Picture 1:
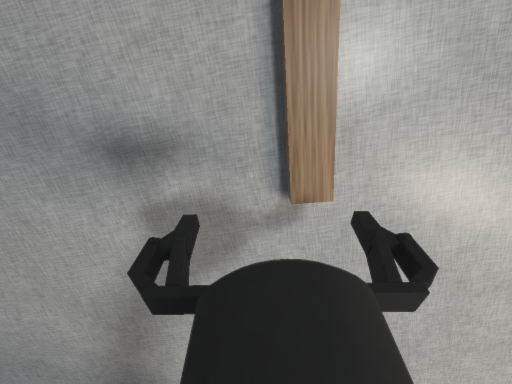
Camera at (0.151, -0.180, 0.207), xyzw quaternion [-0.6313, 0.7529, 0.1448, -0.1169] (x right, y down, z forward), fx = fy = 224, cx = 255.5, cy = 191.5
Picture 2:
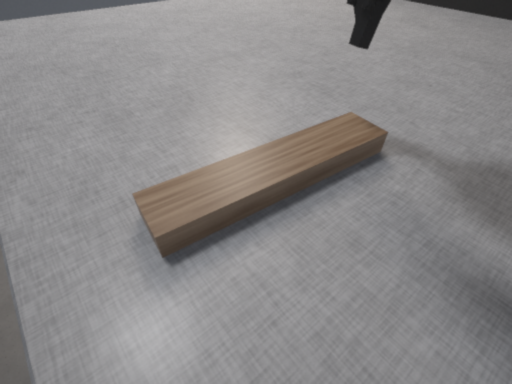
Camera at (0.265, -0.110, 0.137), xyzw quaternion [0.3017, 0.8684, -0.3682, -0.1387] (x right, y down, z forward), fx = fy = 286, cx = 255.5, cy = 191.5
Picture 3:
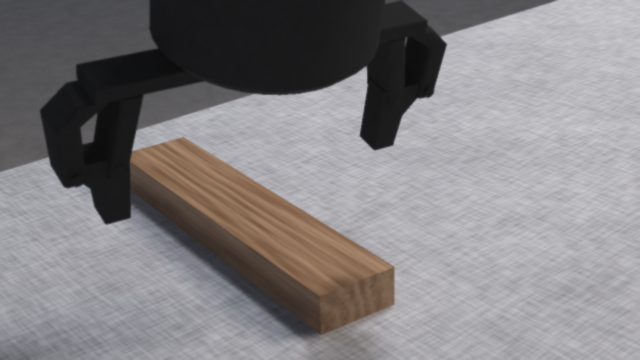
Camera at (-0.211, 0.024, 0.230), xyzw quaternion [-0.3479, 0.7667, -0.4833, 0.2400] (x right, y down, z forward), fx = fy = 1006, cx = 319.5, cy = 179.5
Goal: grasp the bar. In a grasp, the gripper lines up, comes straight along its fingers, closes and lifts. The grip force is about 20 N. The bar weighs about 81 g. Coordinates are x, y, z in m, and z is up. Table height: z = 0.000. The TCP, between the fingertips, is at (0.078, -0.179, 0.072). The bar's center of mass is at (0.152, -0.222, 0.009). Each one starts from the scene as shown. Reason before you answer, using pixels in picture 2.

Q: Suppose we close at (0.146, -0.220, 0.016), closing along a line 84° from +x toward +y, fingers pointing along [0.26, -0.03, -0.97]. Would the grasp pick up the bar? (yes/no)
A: Open fingertips: (247, 126) and (339, 205)
Their height above the table: 0.016 m
Way in: clear.
The fingers overlap it by 0.004 m from their tips.
Width at the pads: 0.038 m
Once gripped, the pads press on it head-on.
Weight: about 81 g
Center of mass: (277, 169)
The pads can hold that.
Answer: yes

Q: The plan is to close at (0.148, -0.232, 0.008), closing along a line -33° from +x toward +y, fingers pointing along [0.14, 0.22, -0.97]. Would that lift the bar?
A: Open fingertips: (200, 165) and (340, 158)
Their height above the table: 0.008 m
Way in: a finger hits the bar at (340, 140).
Answer: No.

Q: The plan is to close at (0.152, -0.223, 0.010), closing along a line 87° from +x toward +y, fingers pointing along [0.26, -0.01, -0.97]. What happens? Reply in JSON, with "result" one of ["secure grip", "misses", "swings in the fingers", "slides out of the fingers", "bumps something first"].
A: Open fingertips: (236, 134) and (331, 211)
Their height above the table: 0.010 m
Way in: clear.
The fingers overlap it by 0.010 m from their tips.
Width at the pads: 0.038 m
Once gripped, the pads press on it head-on.
Weight: about 81 g
Center of mass: (277, 169)
The pads can hold that.
Answer: {"result": "secure grip"}

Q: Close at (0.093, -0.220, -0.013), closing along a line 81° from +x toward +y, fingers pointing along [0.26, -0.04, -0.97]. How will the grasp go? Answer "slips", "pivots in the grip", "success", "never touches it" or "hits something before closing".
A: Open fingertips: (293, 134) and (375, 201)
Their height above the table: -0.013 m
Way in: a finger hits the table at (390, 185).
Answer: hits something before closing

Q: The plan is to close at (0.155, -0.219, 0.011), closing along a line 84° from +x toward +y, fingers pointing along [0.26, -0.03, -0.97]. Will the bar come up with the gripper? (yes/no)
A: Open fingertips: (240, 136) and (329, 220)
Their height above the table: 0.011 m
Way in: clear.
The fingers overlap it by 0.010 m from their tips.
Width at the pads: 0.038 m
Once gripped, the pads press on it head-on.
Weight: about 81 g
Center of mass: (277, 169)
The pads can hold that.
Answer: yes
